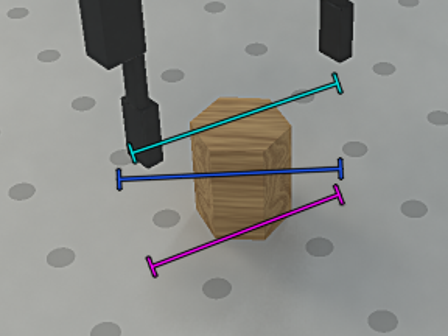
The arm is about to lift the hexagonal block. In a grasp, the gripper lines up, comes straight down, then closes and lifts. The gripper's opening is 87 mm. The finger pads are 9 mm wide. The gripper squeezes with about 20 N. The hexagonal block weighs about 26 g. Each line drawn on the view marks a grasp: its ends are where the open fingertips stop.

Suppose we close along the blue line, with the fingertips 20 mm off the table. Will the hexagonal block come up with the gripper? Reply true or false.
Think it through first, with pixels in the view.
Open fingertips: (119, 179) and (340, 168)
Way in: clear.
The fingers overlap it by 25 mm from their tips.
Width at the pads: 37 mm
Once gripped, the pads press on it head-on.
Weight: about 26 g
Center of mass: (242, 168), 1 mm horizontally from the middle of where it's gripped
The pads can hold that.
Answer: true
